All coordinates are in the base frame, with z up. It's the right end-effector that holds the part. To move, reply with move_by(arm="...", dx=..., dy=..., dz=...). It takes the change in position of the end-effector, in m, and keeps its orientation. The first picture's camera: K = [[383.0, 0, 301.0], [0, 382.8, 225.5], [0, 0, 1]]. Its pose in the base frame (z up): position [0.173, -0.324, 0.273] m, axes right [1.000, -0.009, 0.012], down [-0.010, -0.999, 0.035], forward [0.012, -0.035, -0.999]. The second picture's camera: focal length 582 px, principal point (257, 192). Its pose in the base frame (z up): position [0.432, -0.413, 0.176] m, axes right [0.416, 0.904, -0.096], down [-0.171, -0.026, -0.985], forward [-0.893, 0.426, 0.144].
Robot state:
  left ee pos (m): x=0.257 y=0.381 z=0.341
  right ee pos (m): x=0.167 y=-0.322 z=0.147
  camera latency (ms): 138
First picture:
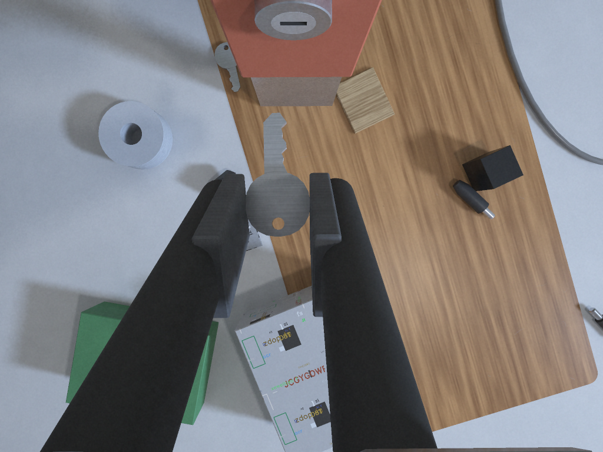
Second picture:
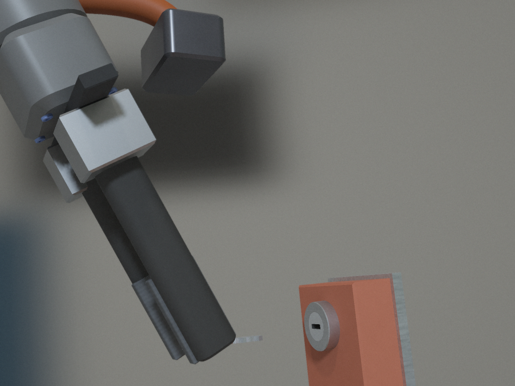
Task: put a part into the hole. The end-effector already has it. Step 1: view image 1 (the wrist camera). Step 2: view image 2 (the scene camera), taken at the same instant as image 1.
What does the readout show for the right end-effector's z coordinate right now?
0.147 m
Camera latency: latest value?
138 ms
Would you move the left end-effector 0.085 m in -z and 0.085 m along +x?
move_by(arm="left", dx=0.085, dy=0.000, dz=-0.085)
